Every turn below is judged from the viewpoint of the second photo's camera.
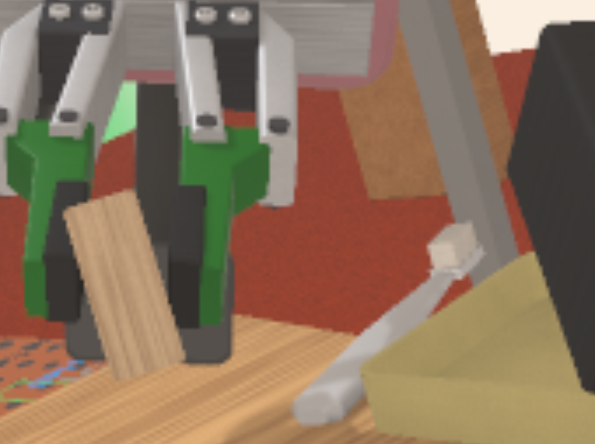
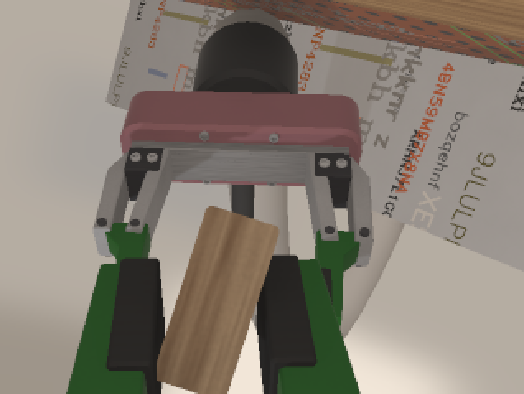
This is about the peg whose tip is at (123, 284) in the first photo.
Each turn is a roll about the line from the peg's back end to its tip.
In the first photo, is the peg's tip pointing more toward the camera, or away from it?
Toward
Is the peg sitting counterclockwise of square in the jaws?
No
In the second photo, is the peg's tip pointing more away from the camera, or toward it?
Away
